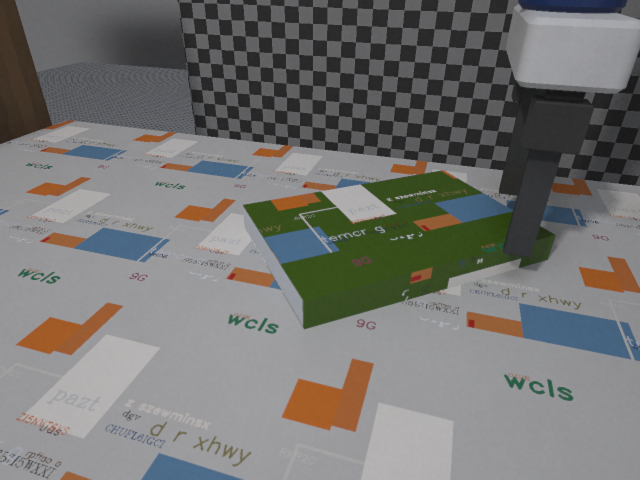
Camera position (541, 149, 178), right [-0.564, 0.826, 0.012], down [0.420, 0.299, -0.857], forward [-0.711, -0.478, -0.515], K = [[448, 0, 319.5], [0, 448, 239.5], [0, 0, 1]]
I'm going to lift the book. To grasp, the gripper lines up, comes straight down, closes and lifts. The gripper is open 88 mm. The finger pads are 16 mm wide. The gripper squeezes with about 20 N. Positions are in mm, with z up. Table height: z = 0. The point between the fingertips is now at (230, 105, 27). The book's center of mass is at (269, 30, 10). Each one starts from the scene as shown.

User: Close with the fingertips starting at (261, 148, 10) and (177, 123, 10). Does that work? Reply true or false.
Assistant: false

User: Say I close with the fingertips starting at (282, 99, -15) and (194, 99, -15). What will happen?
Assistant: A finger hits the book on the way in.
